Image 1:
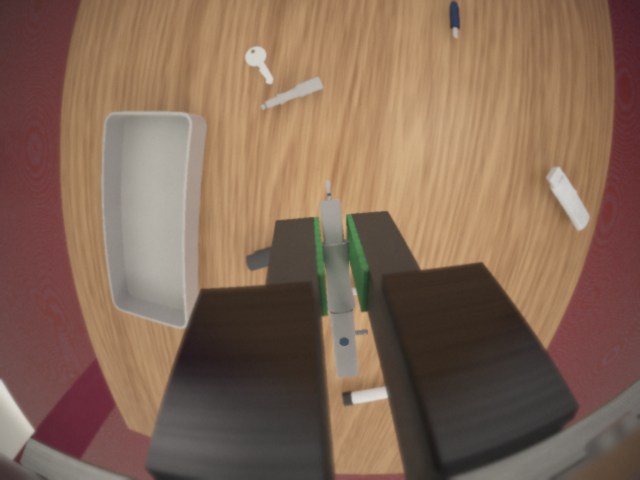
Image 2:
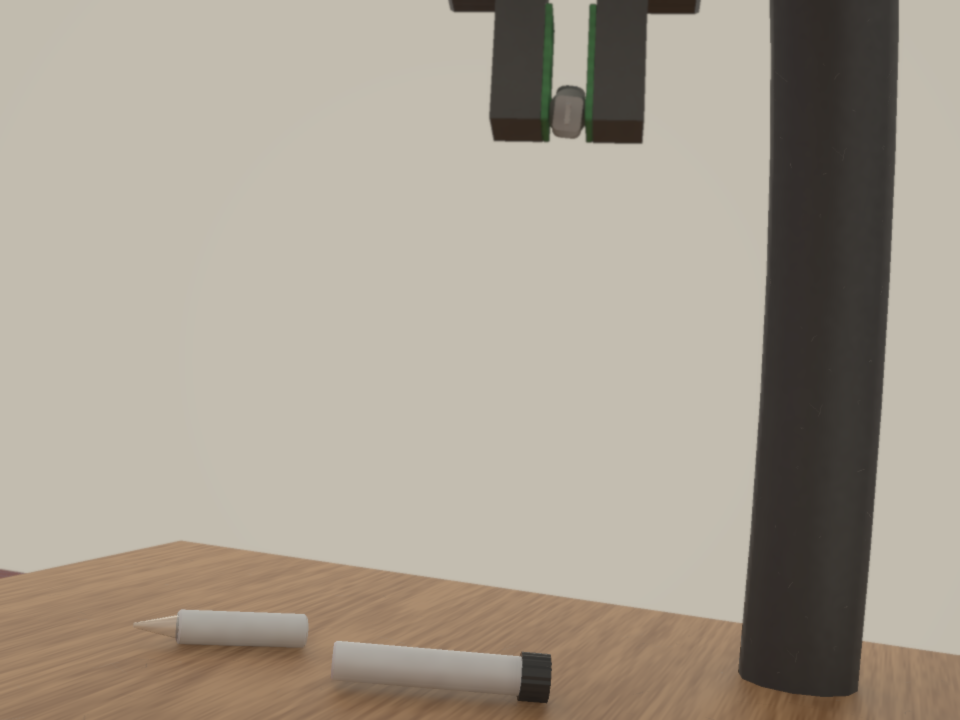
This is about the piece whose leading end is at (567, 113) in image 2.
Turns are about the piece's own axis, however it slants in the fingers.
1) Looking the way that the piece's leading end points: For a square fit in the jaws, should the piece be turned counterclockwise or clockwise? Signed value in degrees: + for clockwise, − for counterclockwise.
5
